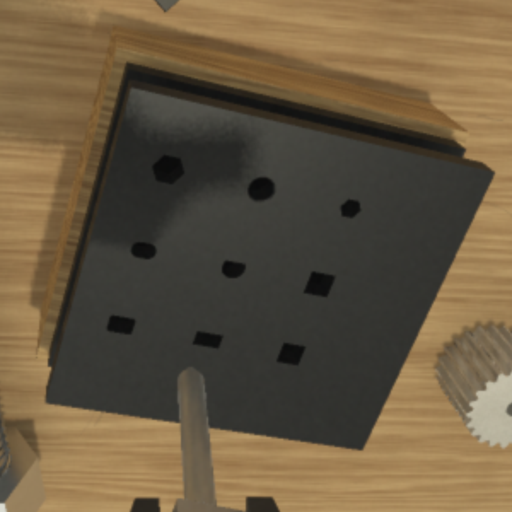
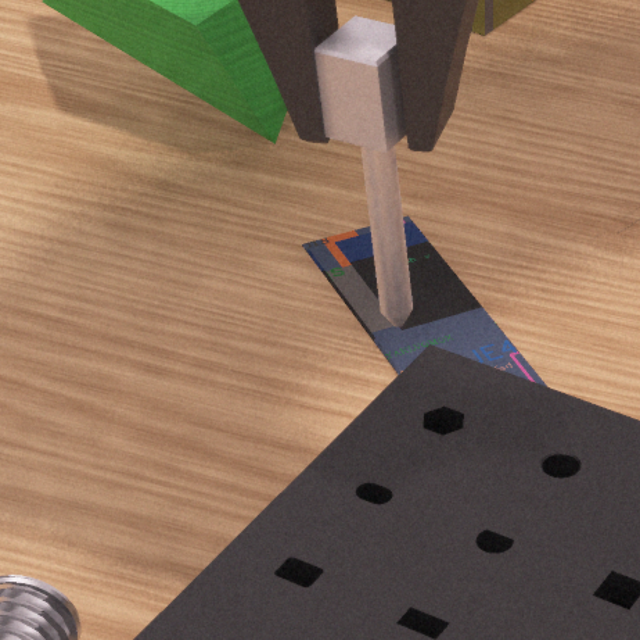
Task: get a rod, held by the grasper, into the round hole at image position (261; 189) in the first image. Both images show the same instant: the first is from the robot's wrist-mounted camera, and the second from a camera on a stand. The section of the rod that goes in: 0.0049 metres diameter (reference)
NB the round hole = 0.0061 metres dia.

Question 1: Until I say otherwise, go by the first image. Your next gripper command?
Tilt the rod's rear end 4.4° right, pivoting on its tip. Move the rod 26.4 mm right and 10.9 mm to the near side. Then slide it straight in.

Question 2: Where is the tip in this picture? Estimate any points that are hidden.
x=189, y=369

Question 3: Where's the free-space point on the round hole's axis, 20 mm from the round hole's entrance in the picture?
x=283, y=232

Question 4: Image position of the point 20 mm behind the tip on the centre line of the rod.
x=196, y=450

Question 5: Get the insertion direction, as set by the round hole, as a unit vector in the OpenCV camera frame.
[-0.09, -0.37, 0.92]

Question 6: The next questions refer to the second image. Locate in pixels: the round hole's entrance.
x=561, y=464

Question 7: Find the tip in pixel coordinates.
x=398, y=324

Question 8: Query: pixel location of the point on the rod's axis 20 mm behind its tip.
x=385, y=214

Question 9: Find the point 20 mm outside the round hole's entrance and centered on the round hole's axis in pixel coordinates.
x=563, y=369

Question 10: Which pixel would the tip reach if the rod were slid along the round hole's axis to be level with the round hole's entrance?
x=402, y=514

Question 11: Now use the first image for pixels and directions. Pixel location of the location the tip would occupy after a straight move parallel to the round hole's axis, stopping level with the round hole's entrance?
x=168, y=263

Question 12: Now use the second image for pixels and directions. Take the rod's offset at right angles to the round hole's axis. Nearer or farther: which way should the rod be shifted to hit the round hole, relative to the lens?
Farther

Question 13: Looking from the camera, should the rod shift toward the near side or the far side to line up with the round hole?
Far side
